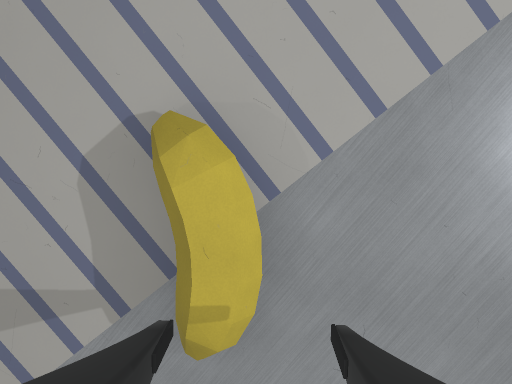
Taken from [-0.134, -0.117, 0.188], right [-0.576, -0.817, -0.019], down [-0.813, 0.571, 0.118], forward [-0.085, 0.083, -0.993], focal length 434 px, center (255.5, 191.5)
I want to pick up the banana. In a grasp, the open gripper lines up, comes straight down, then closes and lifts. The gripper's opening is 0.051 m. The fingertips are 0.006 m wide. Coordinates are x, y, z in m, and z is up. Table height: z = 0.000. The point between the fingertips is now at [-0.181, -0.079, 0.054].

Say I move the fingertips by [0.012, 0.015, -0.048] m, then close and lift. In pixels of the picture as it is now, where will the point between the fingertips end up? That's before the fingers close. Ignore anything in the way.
[210, 278]

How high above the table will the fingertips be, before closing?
0.006 m

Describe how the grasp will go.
It's held firmly, and lifts cleanly.
